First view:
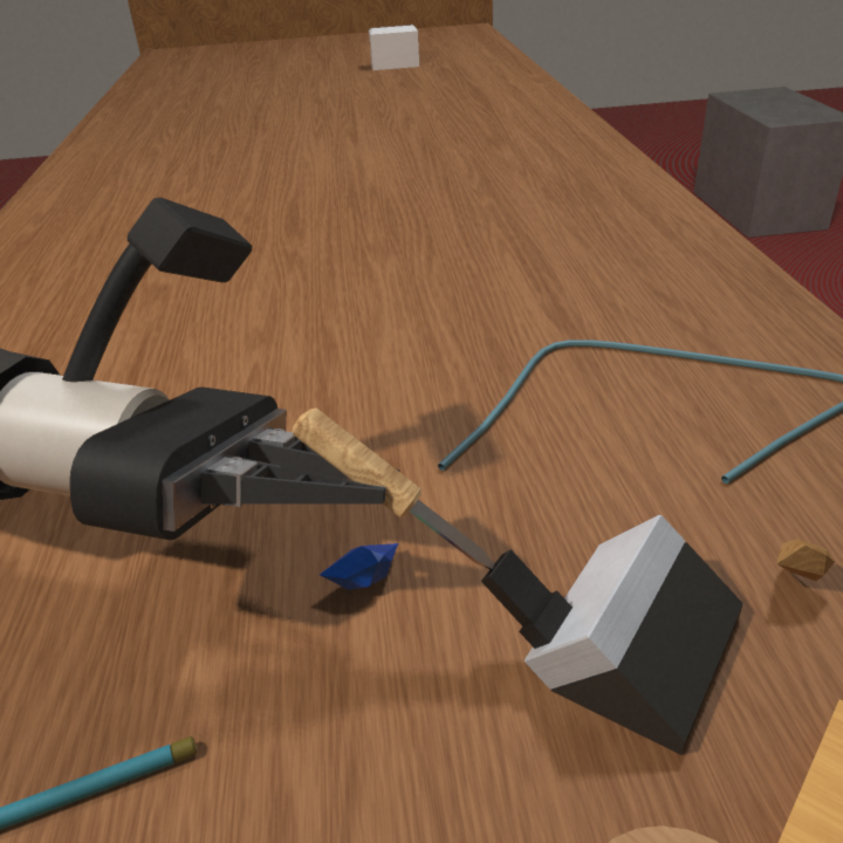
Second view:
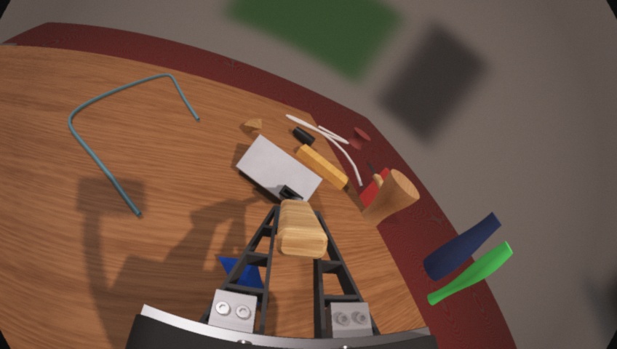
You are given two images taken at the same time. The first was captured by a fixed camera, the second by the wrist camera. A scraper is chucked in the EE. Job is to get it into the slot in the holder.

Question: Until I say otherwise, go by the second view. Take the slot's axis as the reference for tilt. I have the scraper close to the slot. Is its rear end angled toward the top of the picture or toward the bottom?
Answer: Bottom

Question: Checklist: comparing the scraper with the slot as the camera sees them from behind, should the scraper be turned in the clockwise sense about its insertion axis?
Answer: Yes

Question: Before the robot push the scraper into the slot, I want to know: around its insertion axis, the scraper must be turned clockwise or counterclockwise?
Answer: Clockwise

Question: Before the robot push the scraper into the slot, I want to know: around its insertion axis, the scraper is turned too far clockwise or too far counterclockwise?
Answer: Too far counterclockwise

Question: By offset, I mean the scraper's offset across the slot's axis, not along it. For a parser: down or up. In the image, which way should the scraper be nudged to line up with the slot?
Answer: up

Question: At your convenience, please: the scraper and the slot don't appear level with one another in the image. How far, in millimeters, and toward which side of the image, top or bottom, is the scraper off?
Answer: Toward the bottom, 1.4 mm

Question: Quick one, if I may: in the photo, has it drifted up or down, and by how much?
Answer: Down, 1.4 mm
